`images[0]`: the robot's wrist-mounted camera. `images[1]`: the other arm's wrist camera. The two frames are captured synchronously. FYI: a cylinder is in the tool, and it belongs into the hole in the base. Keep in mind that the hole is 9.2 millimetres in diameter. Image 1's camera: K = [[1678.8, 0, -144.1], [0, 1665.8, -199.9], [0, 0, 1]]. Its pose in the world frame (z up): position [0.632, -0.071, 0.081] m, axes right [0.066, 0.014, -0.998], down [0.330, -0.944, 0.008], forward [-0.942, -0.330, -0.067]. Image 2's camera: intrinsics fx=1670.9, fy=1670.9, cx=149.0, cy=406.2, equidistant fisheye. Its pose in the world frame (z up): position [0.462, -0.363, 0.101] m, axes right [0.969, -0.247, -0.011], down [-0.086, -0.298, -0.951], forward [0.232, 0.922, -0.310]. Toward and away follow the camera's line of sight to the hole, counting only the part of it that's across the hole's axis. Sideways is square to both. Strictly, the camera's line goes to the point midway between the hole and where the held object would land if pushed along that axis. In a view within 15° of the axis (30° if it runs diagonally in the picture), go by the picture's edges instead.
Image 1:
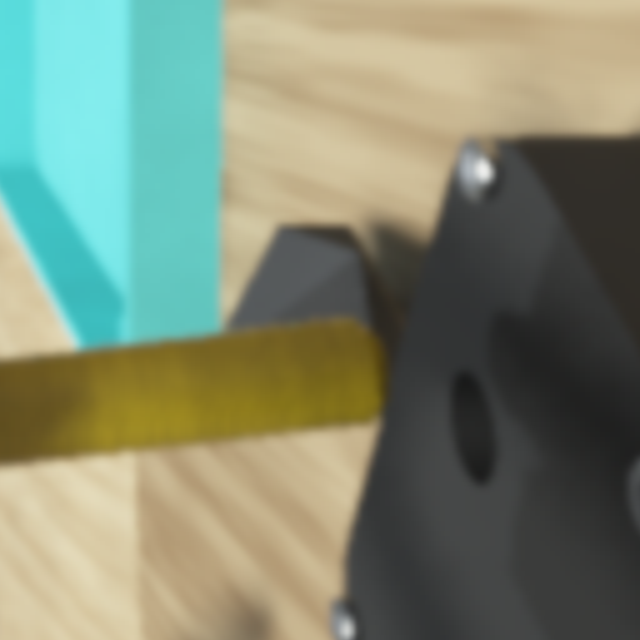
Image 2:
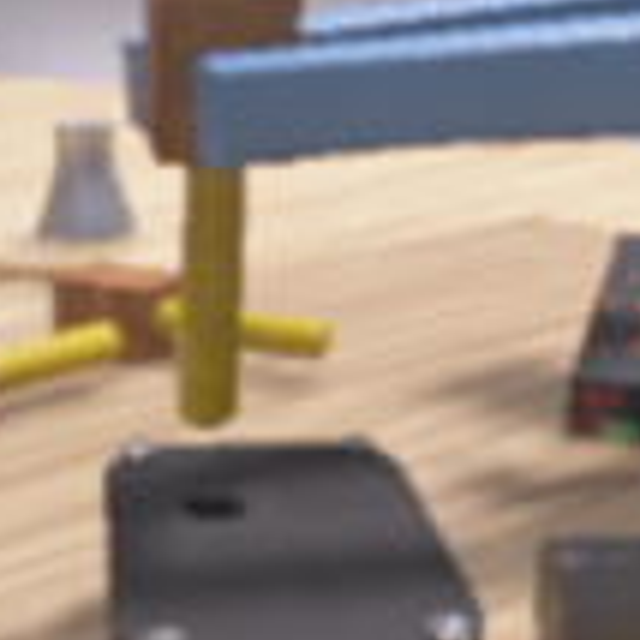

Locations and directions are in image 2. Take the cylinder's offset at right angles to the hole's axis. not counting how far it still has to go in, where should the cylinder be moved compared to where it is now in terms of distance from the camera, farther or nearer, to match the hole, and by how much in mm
nearer, 7.4 mm
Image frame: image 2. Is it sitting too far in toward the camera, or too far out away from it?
Too far out away from it
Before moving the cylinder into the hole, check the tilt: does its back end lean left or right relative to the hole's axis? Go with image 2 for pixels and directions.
Right
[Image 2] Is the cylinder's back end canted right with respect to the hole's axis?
Yes
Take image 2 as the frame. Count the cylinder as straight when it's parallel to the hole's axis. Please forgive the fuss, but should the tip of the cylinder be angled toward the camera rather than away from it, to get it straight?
Yes
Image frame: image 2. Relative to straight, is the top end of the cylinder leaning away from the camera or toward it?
It leans 5.3 degrees toward the camera.
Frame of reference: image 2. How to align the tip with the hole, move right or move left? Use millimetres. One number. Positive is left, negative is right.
-0.8
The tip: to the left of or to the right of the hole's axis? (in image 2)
Left
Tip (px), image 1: (378, 368)
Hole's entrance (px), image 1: (472, 427)
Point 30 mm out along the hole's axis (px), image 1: (120, 439)
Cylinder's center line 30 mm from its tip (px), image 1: (13, 411)
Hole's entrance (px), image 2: (213, 508)
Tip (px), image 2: (207, 421)
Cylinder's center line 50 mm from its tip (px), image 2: (219, 52)
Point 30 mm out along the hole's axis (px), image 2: (213, 286)
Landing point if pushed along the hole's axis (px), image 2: (207, 488)
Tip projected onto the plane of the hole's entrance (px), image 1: (491, 364)
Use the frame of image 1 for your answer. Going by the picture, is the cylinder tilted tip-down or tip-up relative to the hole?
tip-up
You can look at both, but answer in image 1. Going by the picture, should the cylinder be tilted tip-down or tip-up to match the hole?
tip-down
